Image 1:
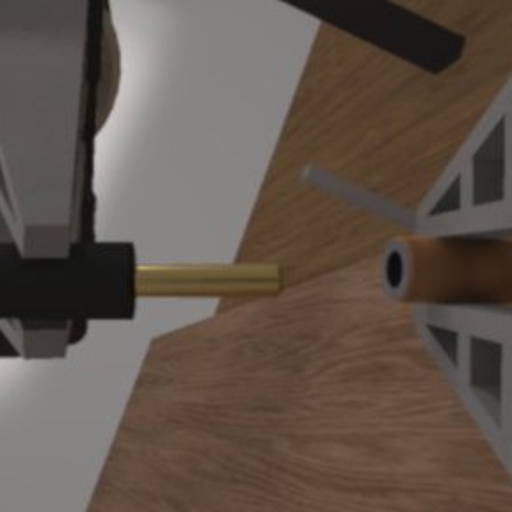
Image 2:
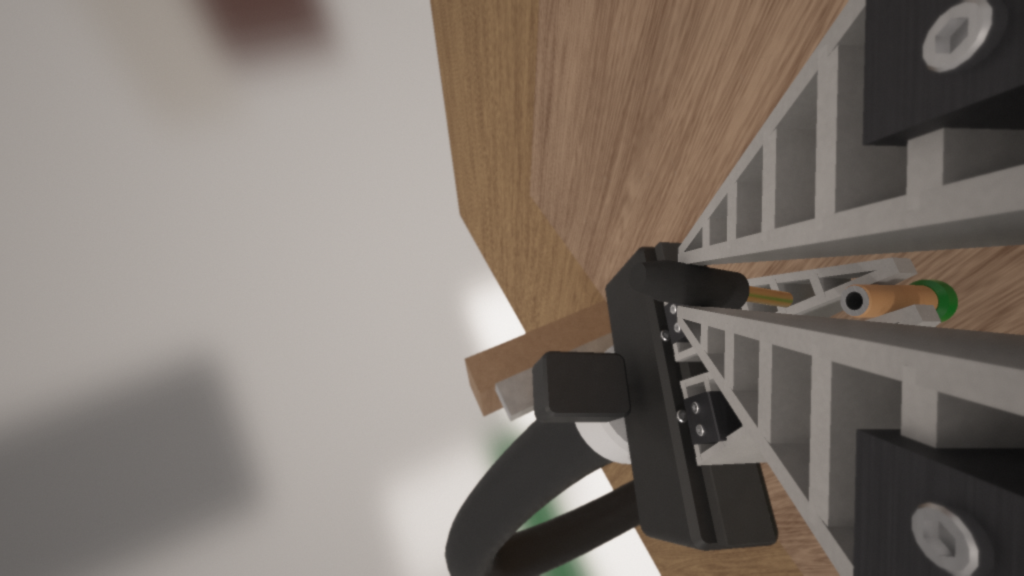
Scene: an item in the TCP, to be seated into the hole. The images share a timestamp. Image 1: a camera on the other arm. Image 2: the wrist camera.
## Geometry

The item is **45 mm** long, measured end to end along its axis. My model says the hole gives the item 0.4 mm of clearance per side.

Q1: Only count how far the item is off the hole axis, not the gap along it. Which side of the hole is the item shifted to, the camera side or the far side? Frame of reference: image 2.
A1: The far side, 3.9 mm.

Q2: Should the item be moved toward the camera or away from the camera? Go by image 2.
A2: toward the camera

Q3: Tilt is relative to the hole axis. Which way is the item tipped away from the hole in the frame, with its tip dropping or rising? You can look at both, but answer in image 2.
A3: dropping

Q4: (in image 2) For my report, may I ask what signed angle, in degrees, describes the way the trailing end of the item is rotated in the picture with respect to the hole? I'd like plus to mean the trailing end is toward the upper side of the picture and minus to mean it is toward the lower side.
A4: +6°

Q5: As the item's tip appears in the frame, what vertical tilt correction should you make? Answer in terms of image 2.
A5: Tip tilted up

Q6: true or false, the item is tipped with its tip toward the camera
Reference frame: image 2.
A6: false

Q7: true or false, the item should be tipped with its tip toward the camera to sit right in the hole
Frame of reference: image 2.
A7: true

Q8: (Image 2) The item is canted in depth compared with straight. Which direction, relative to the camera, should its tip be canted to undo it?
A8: Toward the camera
